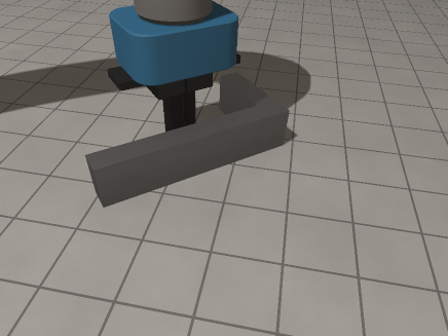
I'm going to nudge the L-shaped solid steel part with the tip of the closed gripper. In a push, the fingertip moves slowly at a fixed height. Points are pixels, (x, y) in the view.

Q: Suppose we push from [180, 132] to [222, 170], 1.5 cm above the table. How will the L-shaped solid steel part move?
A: It slides, and turns counterclockwise by about 25° (seen from above).
